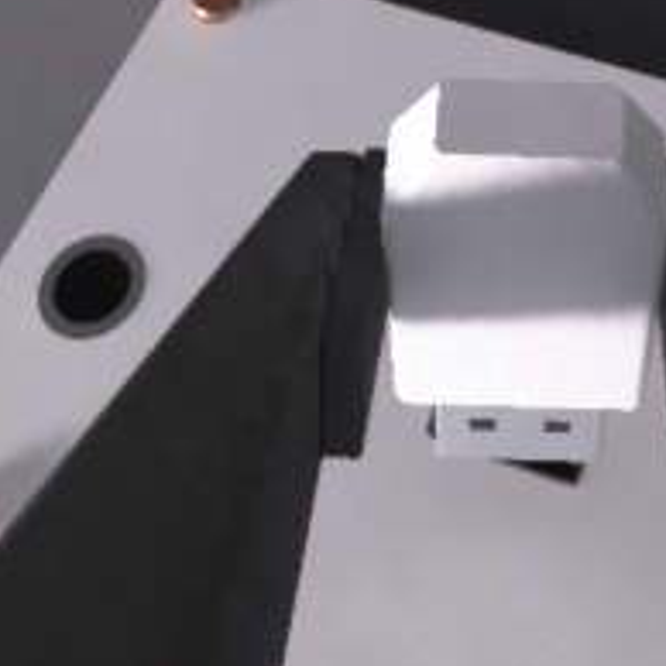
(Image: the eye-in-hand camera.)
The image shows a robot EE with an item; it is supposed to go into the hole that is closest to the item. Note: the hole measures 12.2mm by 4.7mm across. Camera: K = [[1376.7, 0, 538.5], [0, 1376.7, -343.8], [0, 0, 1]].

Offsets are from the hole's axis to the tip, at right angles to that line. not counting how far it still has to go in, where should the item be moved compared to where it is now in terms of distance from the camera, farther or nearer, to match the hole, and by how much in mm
farther, 3 mm
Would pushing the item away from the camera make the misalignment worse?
No
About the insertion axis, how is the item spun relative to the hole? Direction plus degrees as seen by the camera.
CCW 16°
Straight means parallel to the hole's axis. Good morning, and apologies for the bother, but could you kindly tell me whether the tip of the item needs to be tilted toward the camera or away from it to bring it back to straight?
Away
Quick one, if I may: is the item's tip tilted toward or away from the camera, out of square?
Toward
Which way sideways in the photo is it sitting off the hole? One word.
right
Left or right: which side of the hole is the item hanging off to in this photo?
right
